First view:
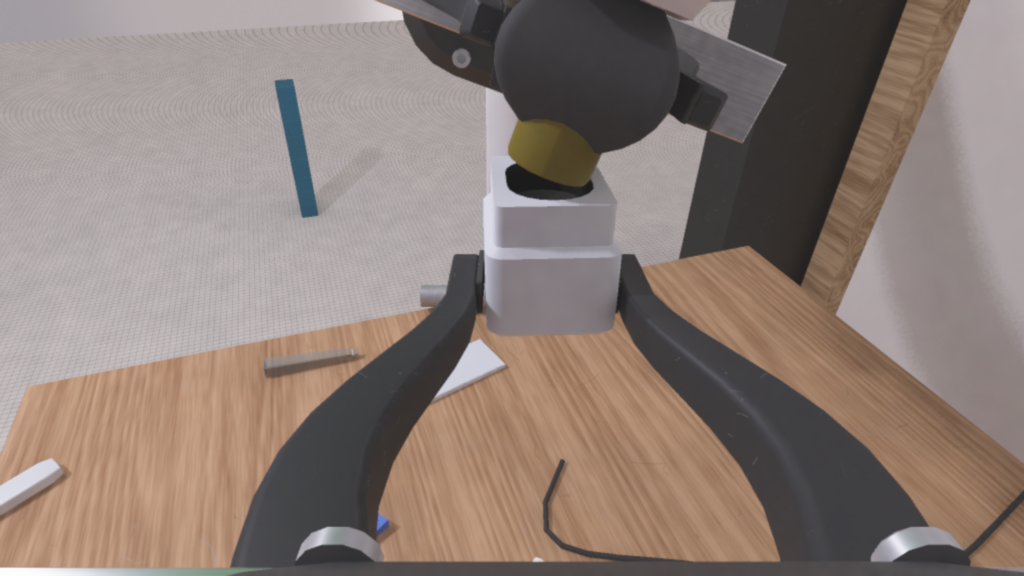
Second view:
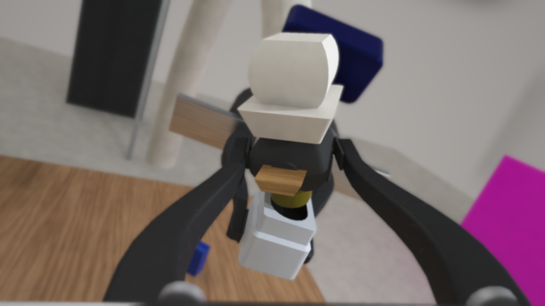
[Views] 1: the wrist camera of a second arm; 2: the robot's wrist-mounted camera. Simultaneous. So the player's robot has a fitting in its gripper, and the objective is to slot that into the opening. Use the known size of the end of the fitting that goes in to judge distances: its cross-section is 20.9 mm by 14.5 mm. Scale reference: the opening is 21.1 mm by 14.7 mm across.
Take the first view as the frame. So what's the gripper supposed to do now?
Swing the fitting's rear end 20° to the left and 3° toward the viewer, pivoting on its tip. Roll it 15° anticlockwise, as seen from its rear end. Move the fitting 2 mm away from the viewer. Then guide it straight in.
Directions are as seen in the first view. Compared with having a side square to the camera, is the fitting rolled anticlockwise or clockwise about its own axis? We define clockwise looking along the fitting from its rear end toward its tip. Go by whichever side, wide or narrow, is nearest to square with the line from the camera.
clockwise
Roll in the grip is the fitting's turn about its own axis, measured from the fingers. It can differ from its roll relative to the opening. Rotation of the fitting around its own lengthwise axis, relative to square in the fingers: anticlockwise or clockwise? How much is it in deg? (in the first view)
15° clockwise
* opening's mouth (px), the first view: [548, 178]
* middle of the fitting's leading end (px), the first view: [549, 162]
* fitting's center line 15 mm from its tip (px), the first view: [586, 75]
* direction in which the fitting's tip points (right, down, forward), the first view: [-0.35, 0.83, 0.44]
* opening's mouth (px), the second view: [289, 202]
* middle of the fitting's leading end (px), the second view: [292, 192]
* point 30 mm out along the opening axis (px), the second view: [322, 132]
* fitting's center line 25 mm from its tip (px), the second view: [294, 130]
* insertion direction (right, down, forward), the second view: [-0.35, 0.84, 0.41]
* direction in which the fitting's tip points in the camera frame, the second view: [-0.01, 0.90, 0.43]
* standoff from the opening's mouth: 3 mm
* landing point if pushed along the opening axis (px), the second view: [288, 199]
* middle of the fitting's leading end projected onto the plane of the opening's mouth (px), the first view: [549, 181]
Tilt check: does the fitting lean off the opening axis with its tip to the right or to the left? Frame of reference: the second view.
right
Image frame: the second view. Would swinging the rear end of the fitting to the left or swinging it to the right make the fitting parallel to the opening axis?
right
